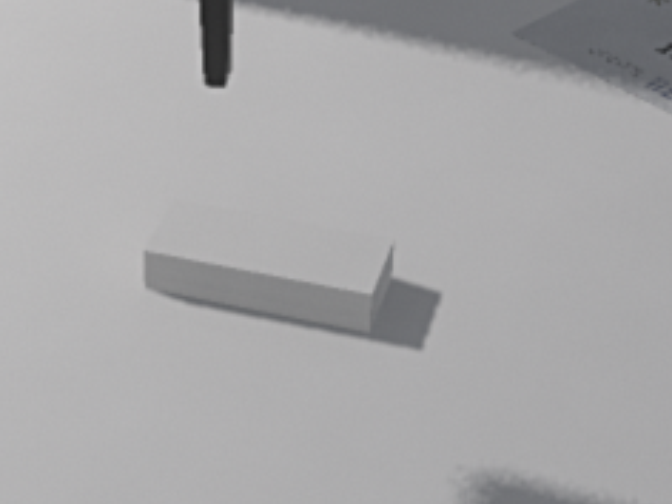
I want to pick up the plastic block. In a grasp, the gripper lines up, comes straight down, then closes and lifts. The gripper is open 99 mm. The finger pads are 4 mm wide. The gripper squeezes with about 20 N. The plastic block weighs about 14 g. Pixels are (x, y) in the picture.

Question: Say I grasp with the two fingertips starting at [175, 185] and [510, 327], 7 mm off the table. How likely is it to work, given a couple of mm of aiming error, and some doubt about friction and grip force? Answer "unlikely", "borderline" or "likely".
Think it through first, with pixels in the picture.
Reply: Way in: clear.
The fingers overlap it by 5 mm from their tips.
They meet a corner or a slope.
That's too steep for friction to hold.
Answer: unlikely
